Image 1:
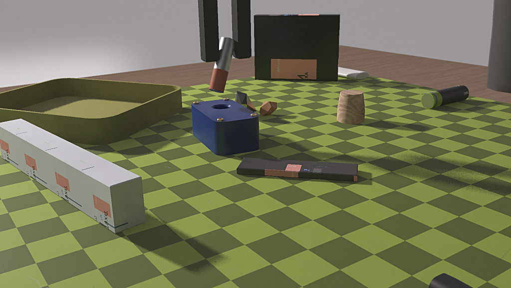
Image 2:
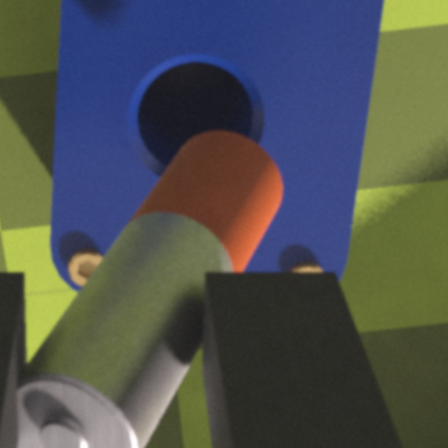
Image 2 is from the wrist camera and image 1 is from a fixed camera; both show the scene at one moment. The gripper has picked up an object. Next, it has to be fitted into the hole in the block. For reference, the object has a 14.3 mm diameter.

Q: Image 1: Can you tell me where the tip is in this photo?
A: (216,91)
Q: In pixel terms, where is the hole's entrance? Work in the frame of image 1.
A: (221,106)
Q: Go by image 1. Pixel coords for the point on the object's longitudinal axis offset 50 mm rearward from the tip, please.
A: (228,39)
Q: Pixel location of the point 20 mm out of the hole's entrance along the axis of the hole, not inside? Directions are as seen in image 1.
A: (220,85)
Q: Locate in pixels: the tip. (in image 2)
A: (228,179)
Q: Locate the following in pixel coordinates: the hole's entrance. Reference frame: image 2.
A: (195,121)
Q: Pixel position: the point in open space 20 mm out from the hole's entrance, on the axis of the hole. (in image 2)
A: (205,170)
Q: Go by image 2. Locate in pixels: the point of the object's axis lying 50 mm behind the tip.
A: (66,434)
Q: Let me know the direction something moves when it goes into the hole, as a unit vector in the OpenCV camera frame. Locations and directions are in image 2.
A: [0.00, -0.38, 0.92]
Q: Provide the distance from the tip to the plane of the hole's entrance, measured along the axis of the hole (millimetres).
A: 14.5 mm
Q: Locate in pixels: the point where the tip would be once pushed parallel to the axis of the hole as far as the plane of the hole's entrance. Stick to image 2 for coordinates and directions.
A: (220,143)
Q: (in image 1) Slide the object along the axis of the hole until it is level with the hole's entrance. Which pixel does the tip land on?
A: (216,106)
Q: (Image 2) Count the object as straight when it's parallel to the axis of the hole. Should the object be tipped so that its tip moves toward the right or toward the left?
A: Its tip should move toward the left.
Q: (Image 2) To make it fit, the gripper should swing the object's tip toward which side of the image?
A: Left
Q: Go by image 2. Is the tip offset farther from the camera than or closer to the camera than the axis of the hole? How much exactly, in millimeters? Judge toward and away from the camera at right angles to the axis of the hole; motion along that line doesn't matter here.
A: Farther, 3.8 mm
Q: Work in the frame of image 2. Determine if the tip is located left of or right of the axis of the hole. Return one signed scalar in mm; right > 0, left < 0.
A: 2.6
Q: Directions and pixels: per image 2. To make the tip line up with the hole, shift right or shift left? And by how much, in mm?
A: Left, 2.6 mm
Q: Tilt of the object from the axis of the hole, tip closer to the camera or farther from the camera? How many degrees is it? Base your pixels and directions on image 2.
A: Closer, 6.9 degrees
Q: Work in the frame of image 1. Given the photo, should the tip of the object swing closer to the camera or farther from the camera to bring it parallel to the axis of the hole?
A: Farther
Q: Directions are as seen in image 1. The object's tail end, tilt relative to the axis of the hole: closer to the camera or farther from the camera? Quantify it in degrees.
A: Farther, 20.4 degrees
